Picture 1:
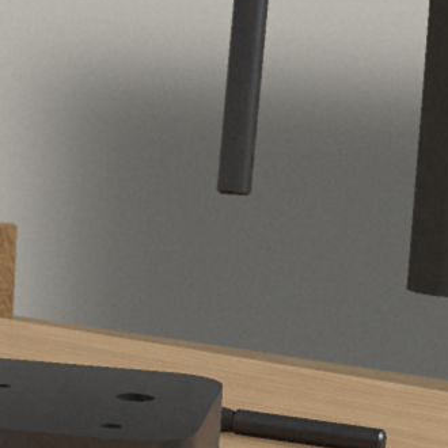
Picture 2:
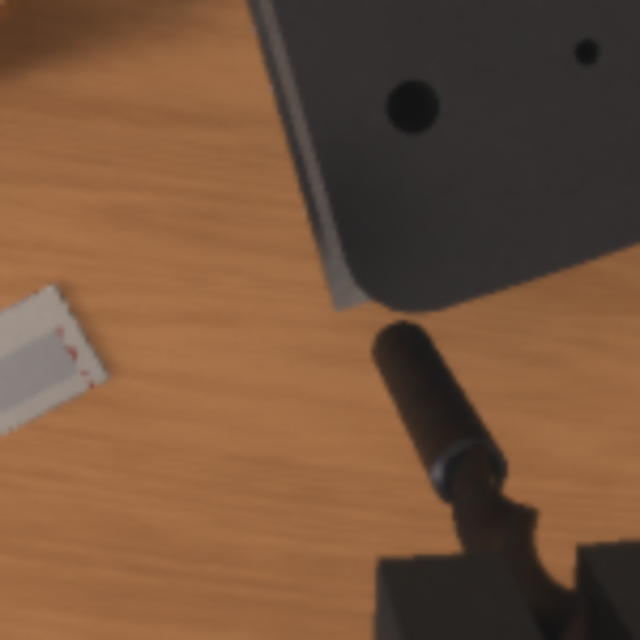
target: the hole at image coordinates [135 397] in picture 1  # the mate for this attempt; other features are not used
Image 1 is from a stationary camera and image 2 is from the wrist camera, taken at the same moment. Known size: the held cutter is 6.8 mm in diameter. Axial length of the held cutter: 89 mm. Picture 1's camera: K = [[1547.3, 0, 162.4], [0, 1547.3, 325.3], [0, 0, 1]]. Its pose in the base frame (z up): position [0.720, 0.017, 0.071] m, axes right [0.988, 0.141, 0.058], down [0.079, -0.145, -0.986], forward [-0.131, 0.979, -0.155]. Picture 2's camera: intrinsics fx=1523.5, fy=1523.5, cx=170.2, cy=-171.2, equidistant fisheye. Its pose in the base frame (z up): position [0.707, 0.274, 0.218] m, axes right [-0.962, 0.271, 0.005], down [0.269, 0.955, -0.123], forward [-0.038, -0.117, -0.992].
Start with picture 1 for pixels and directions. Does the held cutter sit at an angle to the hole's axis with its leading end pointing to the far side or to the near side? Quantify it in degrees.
Near side, 4.2°

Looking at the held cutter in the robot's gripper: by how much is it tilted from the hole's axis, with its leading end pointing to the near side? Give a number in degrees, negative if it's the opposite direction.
4.2

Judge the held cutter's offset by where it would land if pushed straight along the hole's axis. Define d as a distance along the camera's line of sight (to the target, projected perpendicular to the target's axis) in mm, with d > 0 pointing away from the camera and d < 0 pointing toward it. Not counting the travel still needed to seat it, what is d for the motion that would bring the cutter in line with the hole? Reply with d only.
-20

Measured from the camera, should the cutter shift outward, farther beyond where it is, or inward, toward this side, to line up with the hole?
Inward

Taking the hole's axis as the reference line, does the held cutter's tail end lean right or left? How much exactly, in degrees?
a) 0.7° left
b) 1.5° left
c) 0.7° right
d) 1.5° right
d

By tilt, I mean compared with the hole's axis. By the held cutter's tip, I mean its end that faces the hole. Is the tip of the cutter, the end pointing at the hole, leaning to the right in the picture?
No
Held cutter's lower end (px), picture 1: (233, 194)
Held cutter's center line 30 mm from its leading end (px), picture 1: (247, 39)
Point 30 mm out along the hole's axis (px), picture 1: (144, 236)
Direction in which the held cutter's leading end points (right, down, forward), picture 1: [-0.09, 0.99, 0.08]
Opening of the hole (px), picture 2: (413, 107)
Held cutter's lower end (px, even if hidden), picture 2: (401, 347)
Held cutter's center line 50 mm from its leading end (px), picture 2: (495, 520)
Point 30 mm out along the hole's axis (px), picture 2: (455, 121)
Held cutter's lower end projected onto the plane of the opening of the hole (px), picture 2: (359, 290)
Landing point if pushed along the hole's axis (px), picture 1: (221, 381)
